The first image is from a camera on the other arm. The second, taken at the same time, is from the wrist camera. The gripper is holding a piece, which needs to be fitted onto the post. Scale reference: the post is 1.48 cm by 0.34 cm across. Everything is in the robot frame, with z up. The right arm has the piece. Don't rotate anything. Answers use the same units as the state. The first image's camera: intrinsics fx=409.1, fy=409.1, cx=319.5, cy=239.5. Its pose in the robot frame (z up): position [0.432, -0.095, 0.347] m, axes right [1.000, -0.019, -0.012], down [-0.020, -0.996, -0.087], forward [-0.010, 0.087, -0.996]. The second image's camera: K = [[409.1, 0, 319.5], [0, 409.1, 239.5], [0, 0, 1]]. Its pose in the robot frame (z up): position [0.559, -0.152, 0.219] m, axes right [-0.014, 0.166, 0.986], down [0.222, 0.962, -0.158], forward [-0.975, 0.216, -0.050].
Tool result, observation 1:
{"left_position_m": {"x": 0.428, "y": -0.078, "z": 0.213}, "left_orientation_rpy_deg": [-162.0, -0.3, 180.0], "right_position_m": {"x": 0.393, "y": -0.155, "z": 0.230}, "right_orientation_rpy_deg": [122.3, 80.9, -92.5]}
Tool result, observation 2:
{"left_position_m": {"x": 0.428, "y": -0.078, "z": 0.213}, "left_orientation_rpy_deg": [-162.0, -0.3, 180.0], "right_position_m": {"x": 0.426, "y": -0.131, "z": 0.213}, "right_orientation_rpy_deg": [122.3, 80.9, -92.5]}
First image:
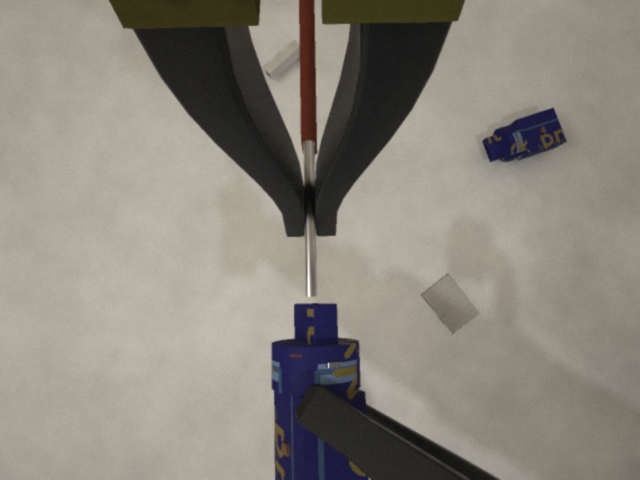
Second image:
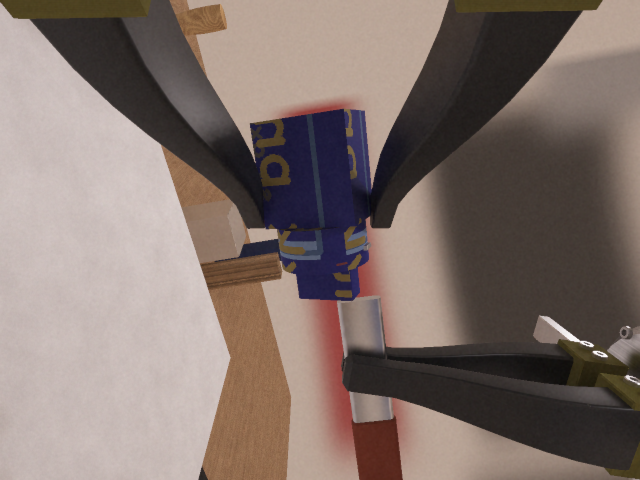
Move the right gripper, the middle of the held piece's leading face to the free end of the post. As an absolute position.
{"x": 0.426, "y": -0.128, "z": 0.222}
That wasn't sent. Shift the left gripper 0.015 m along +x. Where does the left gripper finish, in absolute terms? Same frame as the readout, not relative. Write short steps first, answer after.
Now at {"x": 0.428, "y": -0.078, "z": 0.213}
Move by {"x": 0.015, "y": 0.000, "z": 0.000}
x: 0.428 + 0.015 = 0.443
y: -0.078 + 0.000 = -0.078
z: 0.213 + 0.000 = 0.213
Answer: {"x": 0.443, "y": -0.078, "z": 0.213}
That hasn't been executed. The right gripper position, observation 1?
{"x": 0.393, "y": -0.155, "z": 0.230}
